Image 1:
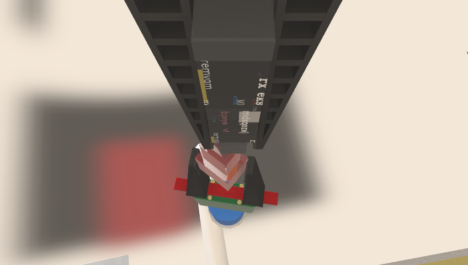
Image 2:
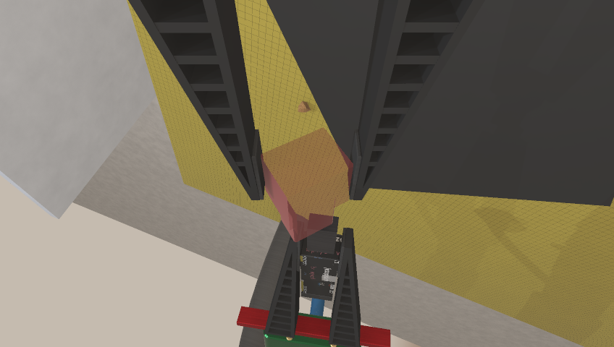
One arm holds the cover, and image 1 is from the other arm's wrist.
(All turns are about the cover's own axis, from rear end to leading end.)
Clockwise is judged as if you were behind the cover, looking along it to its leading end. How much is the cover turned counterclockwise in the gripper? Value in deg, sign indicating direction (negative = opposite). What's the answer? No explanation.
30
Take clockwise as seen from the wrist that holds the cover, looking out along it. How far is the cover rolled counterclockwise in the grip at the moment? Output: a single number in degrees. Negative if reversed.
30
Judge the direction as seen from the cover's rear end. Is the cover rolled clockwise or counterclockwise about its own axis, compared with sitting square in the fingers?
Counterclockwise
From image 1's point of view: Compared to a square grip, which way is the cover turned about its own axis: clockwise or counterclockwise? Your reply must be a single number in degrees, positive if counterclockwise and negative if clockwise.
-30
